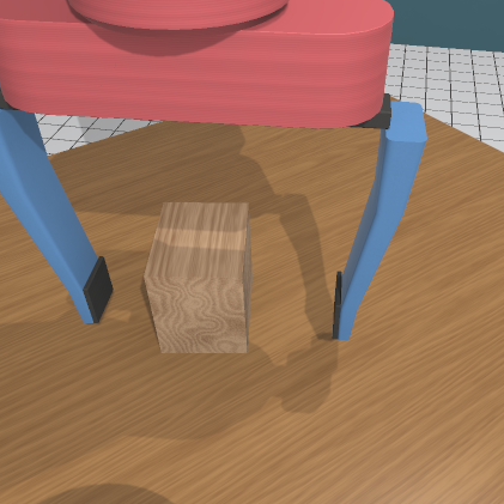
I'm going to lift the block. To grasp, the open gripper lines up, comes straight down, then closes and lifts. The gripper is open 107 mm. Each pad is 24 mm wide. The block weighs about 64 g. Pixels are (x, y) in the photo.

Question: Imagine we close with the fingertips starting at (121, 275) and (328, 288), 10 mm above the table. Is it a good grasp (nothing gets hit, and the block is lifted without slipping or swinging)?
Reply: Yes
